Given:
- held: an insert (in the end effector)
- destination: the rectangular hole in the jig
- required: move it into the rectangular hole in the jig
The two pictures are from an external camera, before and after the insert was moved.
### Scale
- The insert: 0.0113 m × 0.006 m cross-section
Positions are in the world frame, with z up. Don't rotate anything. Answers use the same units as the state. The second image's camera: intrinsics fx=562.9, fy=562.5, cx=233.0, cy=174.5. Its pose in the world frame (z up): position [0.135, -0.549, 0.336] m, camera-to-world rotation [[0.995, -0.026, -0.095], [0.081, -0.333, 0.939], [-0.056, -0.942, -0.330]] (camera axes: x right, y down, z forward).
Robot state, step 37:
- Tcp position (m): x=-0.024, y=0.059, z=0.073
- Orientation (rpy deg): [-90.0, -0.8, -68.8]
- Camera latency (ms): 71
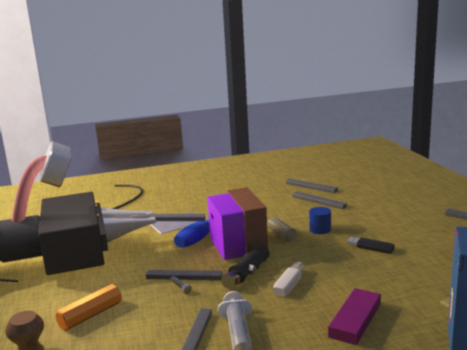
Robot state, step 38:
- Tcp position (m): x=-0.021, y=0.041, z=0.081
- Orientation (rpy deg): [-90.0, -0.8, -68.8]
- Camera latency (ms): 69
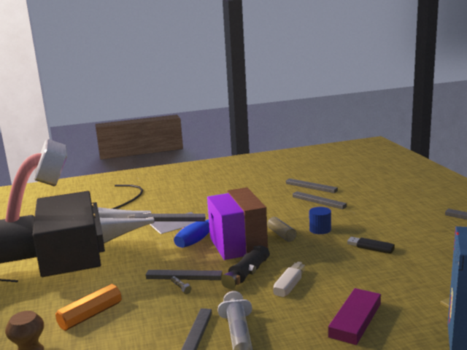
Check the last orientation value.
[-90.0, -0.8, -68.8]

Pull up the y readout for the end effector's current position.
0.041 m

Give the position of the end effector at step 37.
x=-0.024, y=0.059, z=0.073

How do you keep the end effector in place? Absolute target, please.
x=-0.021, y=0.041, z=0.081
